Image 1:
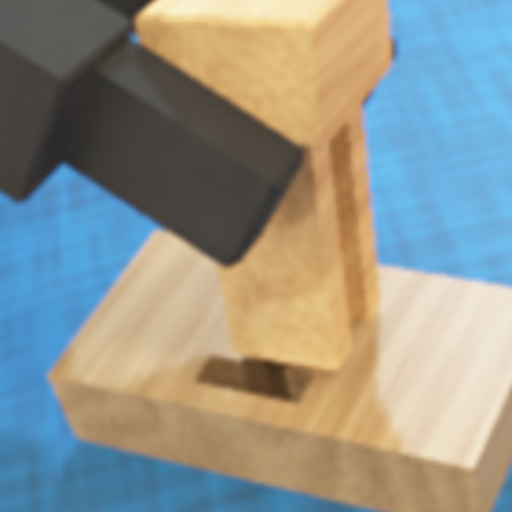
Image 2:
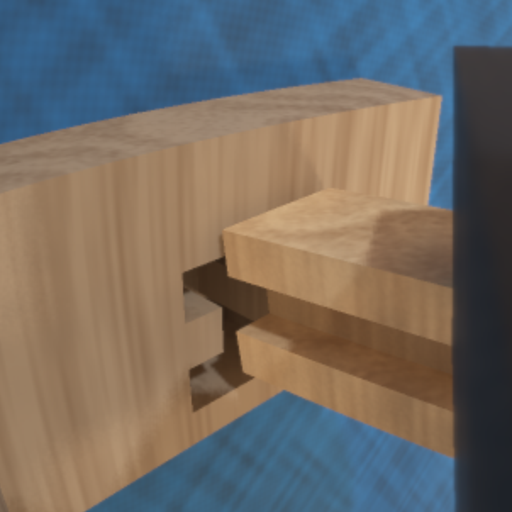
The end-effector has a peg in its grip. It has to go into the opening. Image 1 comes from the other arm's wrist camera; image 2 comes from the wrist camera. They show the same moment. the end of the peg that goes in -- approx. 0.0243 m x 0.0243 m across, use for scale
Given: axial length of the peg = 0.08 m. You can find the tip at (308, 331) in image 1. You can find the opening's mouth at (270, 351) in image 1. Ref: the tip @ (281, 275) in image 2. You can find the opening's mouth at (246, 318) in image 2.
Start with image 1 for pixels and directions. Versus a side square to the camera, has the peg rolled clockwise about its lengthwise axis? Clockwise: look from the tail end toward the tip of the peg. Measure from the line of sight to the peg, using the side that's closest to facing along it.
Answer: Yes
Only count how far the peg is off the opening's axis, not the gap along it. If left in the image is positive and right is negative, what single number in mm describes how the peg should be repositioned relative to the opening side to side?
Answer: +9 mm
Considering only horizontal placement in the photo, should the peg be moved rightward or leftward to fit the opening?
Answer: It should be moved leftward.
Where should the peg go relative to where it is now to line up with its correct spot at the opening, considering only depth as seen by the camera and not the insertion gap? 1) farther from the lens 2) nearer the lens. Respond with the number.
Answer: 2
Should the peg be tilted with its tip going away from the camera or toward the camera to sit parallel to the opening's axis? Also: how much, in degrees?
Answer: Away, 6 degrees
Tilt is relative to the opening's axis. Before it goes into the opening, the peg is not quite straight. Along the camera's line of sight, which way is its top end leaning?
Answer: Away from the camera
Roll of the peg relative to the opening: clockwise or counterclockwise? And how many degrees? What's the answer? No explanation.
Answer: Counterclockwise, 3 degrees
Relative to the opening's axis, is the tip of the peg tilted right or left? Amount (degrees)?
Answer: Left, 4 degrees
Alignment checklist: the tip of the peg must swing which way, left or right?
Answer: right
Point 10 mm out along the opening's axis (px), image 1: (261, 317)
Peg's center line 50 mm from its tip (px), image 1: (280, 125)
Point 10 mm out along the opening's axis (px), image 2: (289, 341)
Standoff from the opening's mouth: 2 mm
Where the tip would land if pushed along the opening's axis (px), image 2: (274, 272)
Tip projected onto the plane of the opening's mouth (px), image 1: (310, 336)
